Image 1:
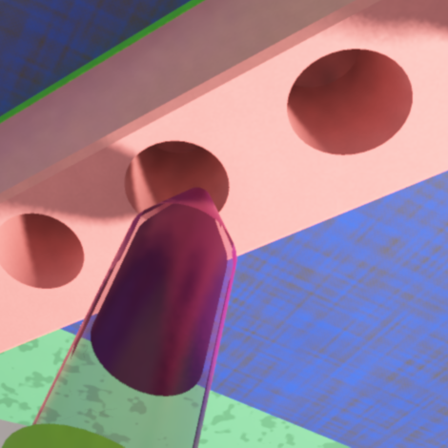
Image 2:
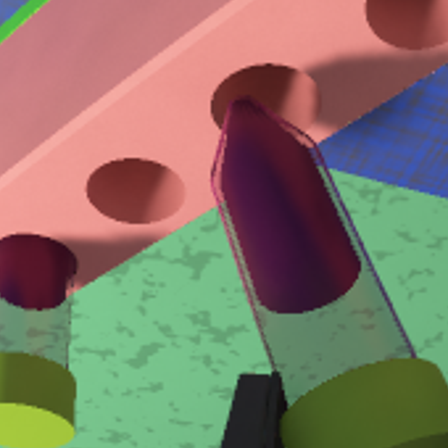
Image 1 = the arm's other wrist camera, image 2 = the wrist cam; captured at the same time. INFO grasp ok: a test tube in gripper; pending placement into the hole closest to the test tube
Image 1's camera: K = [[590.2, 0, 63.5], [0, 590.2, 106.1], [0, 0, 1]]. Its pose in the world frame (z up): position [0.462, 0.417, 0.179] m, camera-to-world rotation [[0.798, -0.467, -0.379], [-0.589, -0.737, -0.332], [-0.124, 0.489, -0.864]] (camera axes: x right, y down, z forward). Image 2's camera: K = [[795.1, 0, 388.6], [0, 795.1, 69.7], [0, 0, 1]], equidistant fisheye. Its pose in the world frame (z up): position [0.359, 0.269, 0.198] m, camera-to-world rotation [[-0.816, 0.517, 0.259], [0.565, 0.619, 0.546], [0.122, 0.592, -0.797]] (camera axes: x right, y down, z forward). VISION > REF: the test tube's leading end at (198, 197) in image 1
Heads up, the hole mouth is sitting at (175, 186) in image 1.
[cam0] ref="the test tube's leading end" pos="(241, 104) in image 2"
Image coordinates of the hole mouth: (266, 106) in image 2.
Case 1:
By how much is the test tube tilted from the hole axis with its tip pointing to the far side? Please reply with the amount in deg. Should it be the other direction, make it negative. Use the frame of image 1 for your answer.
0
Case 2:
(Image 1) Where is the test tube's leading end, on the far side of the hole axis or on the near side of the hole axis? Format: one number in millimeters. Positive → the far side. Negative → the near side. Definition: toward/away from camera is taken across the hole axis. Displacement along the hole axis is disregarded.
2.3
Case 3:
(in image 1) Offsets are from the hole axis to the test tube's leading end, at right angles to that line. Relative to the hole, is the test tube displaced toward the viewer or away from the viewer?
Away from the viewer
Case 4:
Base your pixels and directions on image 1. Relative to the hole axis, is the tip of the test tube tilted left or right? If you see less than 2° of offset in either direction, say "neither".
Right
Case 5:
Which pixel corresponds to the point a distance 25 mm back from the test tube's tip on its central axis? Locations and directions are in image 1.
(173, 269)
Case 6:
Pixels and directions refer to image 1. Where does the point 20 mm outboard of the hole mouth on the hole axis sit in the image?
(174, 242)
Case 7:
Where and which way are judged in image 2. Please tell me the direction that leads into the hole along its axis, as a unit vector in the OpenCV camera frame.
[-0.18, -0.65, 0.74]
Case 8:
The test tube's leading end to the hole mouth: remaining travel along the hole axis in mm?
0.7 mm
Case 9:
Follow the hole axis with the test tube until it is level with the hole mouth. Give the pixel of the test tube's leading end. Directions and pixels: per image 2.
(240, 102)
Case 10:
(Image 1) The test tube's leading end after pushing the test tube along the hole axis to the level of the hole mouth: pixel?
(198, 195)
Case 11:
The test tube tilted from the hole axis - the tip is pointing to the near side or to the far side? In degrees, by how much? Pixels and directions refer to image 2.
Far side, 1°
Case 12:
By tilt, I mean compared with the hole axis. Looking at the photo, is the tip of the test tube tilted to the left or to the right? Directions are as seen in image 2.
To the left.
